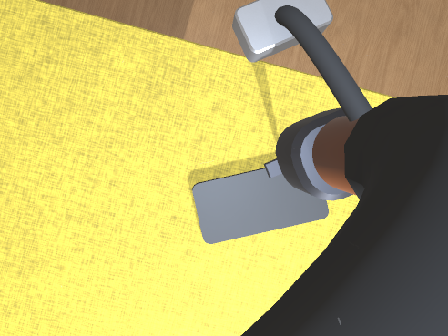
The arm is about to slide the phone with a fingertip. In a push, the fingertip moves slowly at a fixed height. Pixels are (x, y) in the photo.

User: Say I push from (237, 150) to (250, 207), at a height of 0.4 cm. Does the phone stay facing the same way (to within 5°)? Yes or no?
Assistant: No
